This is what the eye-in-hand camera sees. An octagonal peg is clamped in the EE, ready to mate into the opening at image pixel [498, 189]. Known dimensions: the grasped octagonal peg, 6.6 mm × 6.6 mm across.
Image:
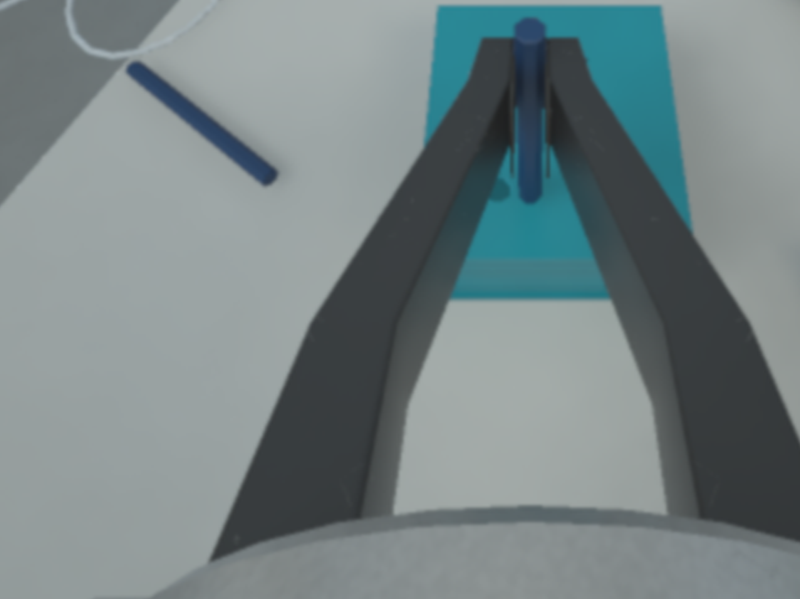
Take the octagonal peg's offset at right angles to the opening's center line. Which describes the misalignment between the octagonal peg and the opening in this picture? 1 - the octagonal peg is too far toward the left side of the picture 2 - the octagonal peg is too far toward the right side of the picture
2

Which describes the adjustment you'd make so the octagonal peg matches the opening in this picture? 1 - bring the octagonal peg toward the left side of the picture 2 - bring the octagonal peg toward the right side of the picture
1

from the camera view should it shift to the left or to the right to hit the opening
to the left

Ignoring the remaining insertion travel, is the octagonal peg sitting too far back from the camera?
No.
